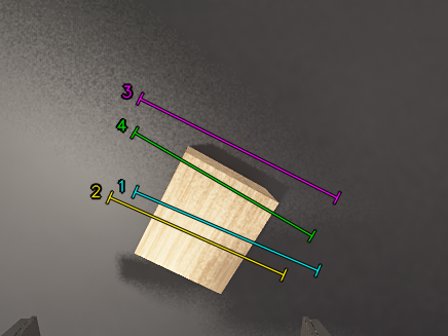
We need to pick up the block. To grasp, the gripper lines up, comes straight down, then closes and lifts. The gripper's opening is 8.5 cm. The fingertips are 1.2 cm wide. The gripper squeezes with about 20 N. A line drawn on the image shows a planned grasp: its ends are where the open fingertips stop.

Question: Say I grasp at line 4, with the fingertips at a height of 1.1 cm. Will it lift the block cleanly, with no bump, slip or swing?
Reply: Yes.
